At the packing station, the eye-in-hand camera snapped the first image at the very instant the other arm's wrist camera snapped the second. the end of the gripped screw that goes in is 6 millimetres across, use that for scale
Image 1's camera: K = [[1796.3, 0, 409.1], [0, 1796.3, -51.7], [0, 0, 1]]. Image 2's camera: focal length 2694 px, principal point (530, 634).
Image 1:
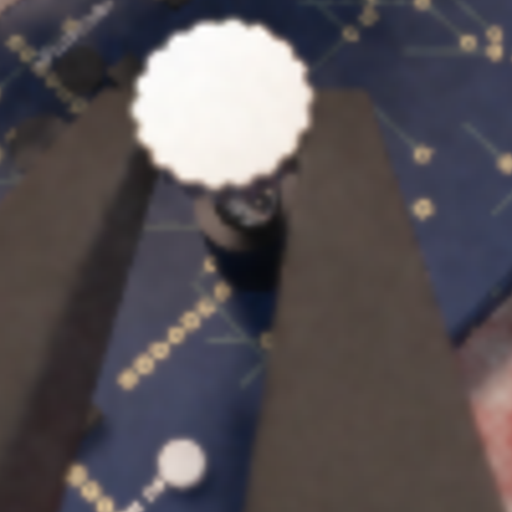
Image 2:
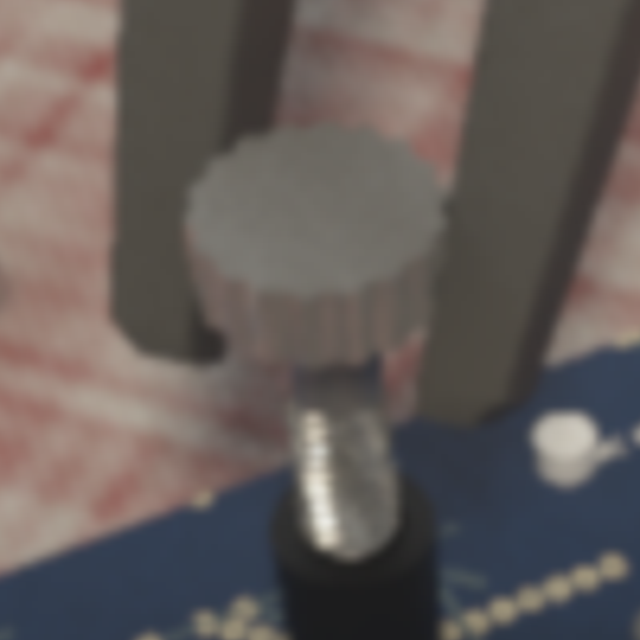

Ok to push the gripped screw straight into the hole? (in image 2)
Yes. It's lined up and straight, so slide it straight in.
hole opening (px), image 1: (247, 198)
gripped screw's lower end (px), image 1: (248, 196)
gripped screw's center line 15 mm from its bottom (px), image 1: (234, 144)
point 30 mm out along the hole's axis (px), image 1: (216, 84)
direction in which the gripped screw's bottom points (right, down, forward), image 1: [0.00, 0.43, 0.90]
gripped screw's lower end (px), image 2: (349, 522)
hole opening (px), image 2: (352, 523)
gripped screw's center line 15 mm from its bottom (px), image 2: (331, 346)
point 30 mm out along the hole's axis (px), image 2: (311, 144)
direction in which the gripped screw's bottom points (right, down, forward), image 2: [0.02, 0.64, 0.77]
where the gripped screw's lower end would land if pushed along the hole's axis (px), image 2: (349, 524)
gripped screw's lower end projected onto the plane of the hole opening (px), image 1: (249, 197)
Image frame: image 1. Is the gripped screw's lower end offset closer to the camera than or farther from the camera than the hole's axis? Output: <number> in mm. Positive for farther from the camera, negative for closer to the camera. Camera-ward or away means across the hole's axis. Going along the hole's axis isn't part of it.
0.0
